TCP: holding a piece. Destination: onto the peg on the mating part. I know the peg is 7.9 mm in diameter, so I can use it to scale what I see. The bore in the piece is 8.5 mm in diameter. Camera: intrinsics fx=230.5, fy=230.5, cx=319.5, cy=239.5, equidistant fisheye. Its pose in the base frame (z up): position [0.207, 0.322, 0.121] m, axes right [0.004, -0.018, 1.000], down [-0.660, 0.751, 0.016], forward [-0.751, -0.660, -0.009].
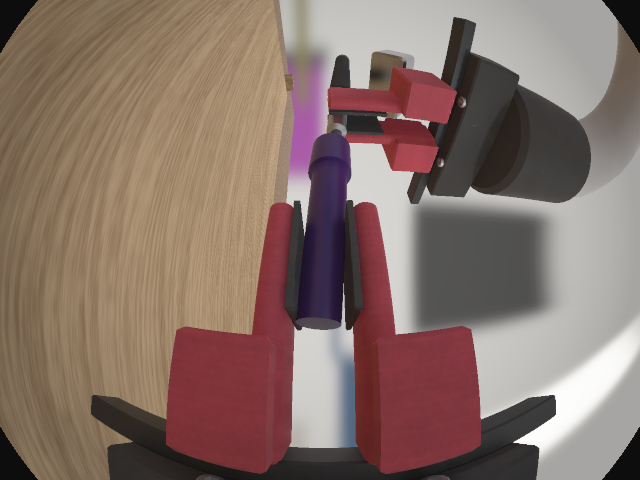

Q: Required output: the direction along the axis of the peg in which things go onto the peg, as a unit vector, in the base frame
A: [0.13, -0.99, 0.08]

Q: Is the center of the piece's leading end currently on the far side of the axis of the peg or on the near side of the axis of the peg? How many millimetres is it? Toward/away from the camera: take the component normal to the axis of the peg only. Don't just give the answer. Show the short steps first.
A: Leading end at (331, 148), peg at (336, 134)
Gap along the axis ≈ 8.8 mm
Pushed straight on, it lands at (332, 136)
Its miss has a component of 2.9 px to the far side
Scale that way ≈ 2.19 px/mm
Offset = 2.9 / 2.19 = 1.3 mm
Final answer: far side, 1.3 mm

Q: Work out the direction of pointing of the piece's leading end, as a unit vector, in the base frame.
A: [0.09, -0.99, 0.05]

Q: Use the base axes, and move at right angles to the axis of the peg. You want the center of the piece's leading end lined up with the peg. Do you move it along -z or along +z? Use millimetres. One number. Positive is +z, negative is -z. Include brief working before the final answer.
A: Move right ≈ 1.2 mm, along [-0.05, 0.07, 1.00]
Move to the far side ≈ -1.3 mm, along [-0.99, -0.13, -0.04]
z: 1.2 × 1.0 + -1.3 × -0.04 = 1.3 mm
Final answer: +1.3

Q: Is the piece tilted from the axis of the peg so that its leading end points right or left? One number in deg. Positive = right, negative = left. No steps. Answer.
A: -1

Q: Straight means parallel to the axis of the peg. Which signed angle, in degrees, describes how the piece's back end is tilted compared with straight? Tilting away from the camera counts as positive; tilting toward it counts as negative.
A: -2°

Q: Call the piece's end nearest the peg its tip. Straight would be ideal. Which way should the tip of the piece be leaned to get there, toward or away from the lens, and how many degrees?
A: Toward the lens, 2°
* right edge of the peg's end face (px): (342, 134)
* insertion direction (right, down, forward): [0.10, -0.83, 0.56]
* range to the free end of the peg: 9.1 cm
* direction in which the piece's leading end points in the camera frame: [0.07, -0.80, 0.59]
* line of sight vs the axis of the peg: 30°
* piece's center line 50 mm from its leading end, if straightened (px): (316, 280)
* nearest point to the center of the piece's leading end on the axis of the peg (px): (335, 146)
